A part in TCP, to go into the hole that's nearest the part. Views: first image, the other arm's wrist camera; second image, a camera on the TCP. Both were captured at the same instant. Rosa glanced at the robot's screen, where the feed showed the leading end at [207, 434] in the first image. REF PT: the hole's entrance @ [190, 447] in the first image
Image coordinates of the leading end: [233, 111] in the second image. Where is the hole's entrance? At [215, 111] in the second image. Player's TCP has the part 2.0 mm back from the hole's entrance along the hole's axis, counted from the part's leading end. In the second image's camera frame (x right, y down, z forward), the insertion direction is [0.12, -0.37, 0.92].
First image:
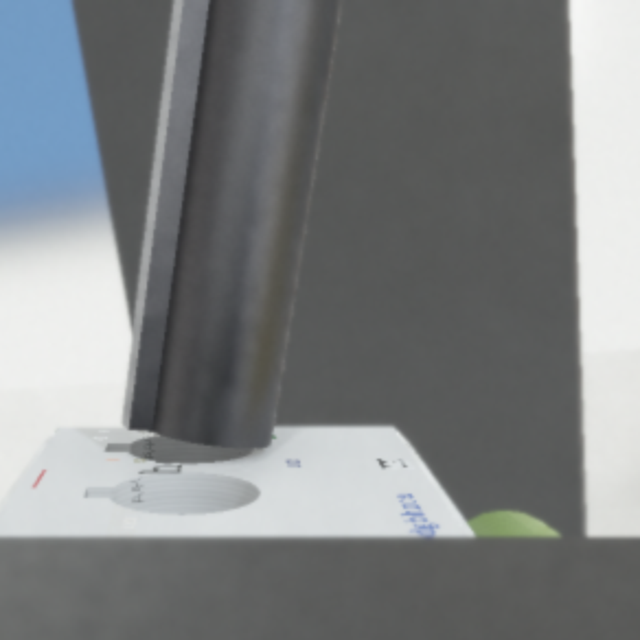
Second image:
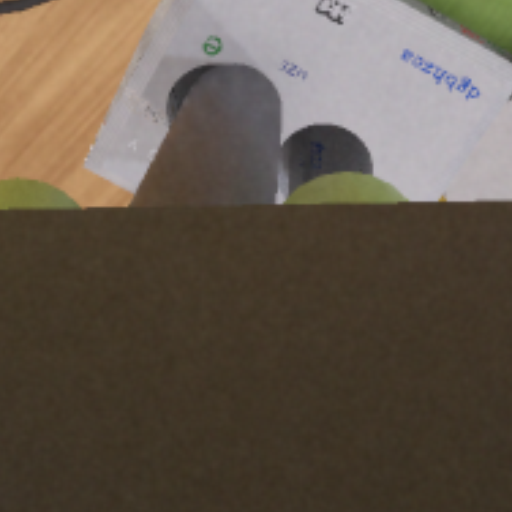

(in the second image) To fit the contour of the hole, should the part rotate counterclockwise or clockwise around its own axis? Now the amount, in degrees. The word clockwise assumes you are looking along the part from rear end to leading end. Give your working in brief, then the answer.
Across its leading end, its midline runs from [186, 101] to [280, 122]
Matched to the hole, that would run from [191, 88] to [275, 135]
So it's rolled about 18° counterclockwise
=> clockwise, 18 deg

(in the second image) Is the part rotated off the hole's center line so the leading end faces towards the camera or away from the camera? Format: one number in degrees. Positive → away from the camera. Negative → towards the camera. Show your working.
Leading end at [233, 111]
50 mm back along its center line: [211, 188]
If it were straight, that would be at [206, 258]
The difference has a component of 66.8 px towards the camera
At about 8.28 px/mm, that's 66.8 / 8.28 = 8.1 mm
Its rear end leans asin(8.1 / 50) = 9° that way, so its leading end points away from the camera
=> +9

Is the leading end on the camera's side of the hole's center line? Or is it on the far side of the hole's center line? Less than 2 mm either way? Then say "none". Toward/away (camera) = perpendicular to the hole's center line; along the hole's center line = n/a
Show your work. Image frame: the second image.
The second image: leading end at [233, 111], hole at [215, 111]
The first image: leading end at [207, 434], hole at [190, 447]
Let g be the gap along the axis, d the offset away from the second image's camera, and s the offset to the right in the second image
s ≈ 2.6 mm
In the second image it looks -0.5 mm out along the axis: 0.33 g + 0.94 d - 0.02 s = -0.5
In the first image it looks 1.4 mm out along the axis: 0.97 g - 0.07 d - 0.23 s = 1.4
Solving: g = 2.0 mm, d = -1.2 mm
=> none
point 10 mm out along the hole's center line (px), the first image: [189, 359]
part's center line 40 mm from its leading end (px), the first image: [263, 51]
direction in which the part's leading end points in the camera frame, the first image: [-0.15, 0.96, 0.24]
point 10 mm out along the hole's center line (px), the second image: [210, 134]
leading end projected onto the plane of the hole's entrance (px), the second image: [234, 107]
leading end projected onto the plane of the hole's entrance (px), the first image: [207, 452]

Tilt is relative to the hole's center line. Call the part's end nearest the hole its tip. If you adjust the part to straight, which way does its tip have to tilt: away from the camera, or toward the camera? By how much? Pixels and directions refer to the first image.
Away from the camera, 4 degrees

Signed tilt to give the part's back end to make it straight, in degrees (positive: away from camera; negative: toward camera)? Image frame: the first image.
-4°

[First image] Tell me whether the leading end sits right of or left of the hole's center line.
right

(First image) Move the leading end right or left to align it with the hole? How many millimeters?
left, 1.9 mm
